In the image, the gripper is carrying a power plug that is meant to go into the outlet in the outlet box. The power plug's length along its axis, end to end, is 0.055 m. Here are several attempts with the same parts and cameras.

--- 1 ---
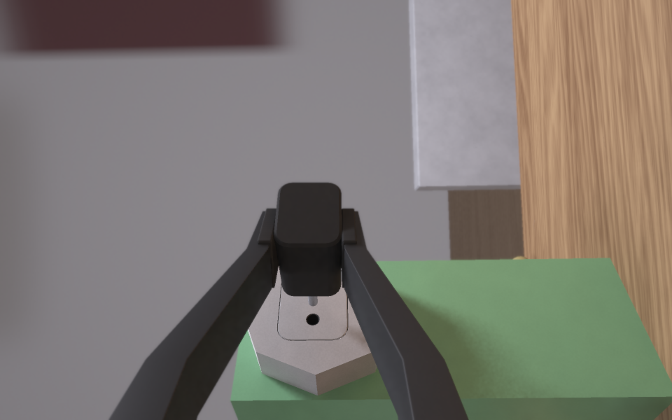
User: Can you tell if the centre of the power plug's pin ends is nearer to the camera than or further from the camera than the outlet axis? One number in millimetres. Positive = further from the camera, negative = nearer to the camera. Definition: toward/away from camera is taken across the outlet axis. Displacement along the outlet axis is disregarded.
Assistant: 4.1
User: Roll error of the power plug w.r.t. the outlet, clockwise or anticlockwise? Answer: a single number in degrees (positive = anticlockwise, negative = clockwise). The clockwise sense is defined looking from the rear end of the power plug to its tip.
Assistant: 0.0
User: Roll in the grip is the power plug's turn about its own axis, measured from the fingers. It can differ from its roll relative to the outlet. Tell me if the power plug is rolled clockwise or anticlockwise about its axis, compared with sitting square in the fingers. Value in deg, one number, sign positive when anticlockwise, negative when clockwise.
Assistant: 0.0
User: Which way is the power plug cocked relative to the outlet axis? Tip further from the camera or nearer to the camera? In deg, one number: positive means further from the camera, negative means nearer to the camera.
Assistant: 5.6
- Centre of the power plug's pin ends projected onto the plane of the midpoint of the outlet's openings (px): [314, 295]

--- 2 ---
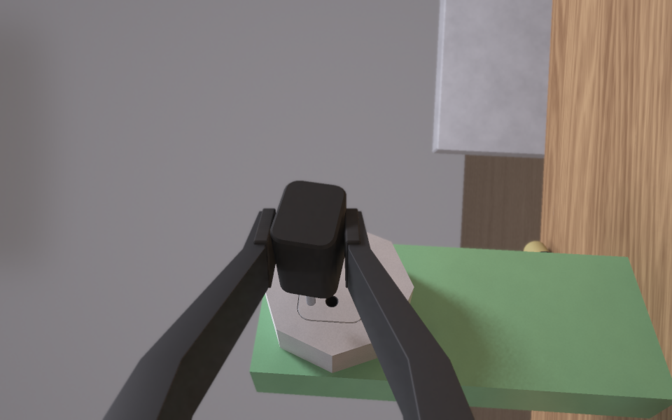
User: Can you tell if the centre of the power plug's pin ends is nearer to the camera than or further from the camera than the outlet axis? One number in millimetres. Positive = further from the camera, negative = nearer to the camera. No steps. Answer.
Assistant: -5.5
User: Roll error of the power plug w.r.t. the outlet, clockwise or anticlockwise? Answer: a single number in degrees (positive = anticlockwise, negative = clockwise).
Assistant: -7.3
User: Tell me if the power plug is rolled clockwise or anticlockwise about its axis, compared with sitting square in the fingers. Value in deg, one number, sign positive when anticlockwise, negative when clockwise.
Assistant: -11.1
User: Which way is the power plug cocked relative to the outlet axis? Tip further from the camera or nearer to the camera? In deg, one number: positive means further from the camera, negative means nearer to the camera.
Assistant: -0.1
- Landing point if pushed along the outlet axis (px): [316, 294]
